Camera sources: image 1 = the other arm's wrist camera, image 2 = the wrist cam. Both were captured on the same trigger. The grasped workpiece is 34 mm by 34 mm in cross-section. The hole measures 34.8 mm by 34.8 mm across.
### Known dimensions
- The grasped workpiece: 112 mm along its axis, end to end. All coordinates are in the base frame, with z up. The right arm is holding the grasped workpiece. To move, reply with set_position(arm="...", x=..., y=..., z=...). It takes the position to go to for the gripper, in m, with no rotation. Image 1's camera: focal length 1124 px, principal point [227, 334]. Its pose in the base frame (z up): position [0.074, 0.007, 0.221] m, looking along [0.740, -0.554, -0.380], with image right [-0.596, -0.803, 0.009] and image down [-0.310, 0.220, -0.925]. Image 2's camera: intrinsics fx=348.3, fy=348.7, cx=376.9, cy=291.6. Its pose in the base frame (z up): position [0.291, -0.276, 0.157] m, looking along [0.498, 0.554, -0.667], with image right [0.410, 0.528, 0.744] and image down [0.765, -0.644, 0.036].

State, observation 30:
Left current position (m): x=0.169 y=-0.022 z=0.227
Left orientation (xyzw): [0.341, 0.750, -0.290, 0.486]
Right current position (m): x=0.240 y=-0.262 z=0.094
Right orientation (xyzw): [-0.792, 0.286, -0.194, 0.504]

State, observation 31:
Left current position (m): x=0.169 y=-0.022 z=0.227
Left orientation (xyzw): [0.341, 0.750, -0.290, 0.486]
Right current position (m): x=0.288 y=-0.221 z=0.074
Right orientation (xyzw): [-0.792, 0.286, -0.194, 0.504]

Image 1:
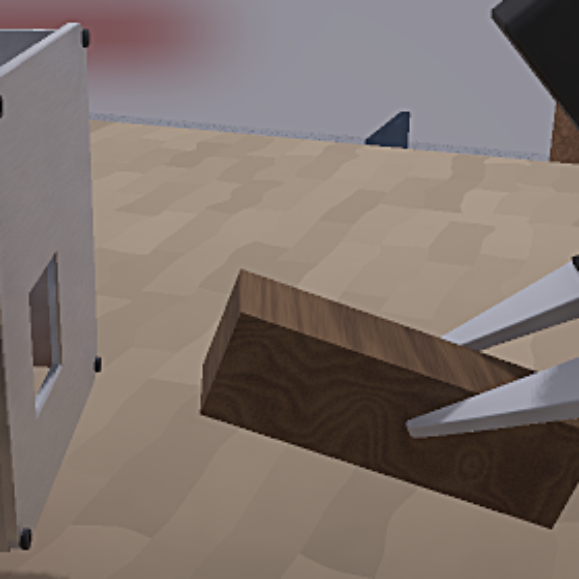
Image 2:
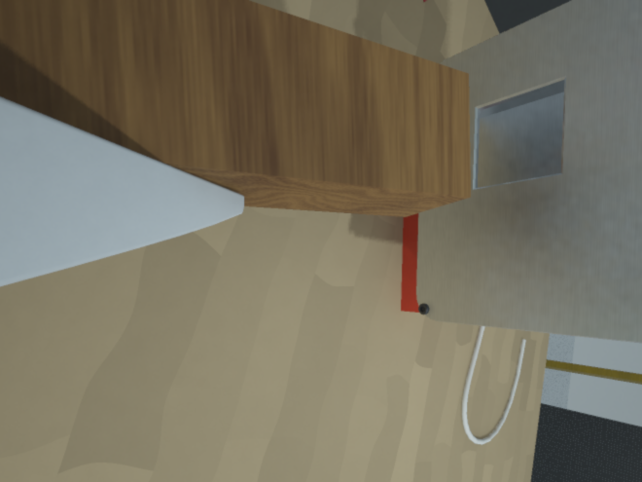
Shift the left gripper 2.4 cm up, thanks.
set_position(arm="left", x=0.169, y=-0.022, z=0.251)
